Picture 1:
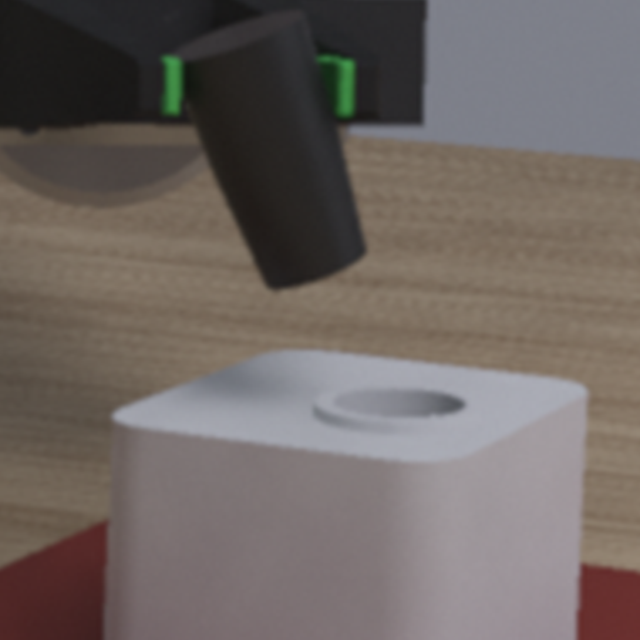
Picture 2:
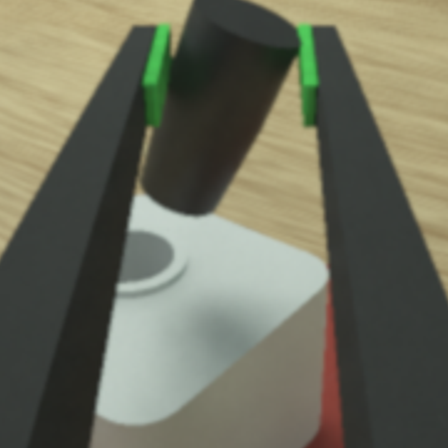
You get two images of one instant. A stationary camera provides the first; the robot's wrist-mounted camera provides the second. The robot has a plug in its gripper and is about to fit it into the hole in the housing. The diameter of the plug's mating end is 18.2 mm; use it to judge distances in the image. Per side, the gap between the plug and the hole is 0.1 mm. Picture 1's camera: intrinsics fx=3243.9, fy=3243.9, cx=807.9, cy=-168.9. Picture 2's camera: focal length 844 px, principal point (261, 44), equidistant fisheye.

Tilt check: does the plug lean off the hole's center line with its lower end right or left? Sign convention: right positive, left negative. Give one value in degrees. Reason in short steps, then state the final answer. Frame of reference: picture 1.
Lower end at (316, 268)
30 mm back along its center line: (246, 66)
If it were straight, that would be at (326, 52)
The difference has a component of 79.0 px left
At about 7.37 px/mm, that's 79.0 / 7.37 = 10.7 mm
Its tail end leans asin(10.7 / 30) = 21° that way, so its lower end points right
So: 21

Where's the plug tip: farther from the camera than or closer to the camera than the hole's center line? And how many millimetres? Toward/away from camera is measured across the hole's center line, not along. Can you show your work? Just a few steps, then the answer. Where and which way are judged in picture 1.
Picture 1: lower end at (316, 268), hole at (399, 402)
Picture 2: lower end at (178, 191), hole at (127, 255)
Let g be the gap along the axis, d the offset away from picture 1's camera, and s the offset to the right in picture 1
s ≈ -12.2 mm
In picture 1 it looks 18.0 mm out along the axis: 0.98 g + 0.22 d = 18.0
In picture 2 it looks 10.5 mm out along the axis: 0.83 g - 0.52 d + 0.22 s = 10.5
Solving: g = 17.7 mm, d = 2.9 mm
So: farther, 2.9 mm

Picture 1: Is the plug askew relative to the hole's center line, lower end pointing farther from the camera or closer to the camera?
farther
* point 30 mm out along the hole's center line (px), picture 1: (409, 186)
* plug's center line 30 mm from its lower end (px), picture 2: (239, 42)
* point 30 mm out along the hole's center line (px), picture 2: (115, 115)
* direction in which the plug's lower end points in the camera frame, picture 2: [-0.36, 0.87, 0.33]
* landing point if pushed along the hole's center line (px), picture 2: (183, 272)
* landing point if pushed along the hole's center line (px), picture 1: (310, 396)

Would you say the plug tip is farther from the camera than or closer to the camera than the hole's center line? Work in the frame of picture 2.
closer

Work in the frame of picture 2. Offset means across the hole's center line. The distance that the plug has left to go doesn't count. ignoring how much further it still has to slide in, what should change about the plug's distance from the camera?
make it farther
